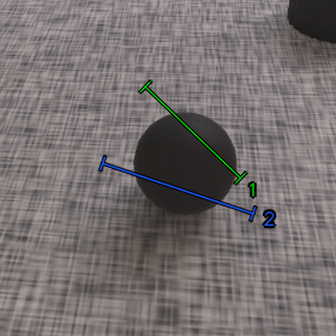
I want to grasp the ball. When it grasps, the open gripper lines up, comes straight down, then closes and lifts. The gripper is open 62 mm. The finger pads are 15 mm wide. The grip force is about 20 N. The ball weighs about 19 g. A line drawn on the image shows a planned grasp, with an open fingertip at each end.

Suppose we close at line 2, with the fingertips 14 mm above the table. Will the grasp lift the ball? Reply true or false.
true
